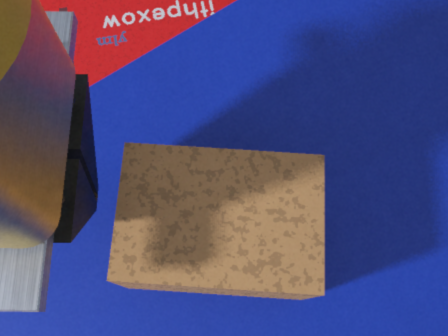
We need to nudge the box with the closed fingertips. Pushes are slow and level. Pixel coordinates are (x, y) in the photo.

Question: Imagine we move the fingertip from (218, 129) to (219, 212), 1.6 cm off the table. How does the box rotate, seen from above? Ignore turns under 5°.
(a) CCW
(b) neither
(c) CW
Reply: b
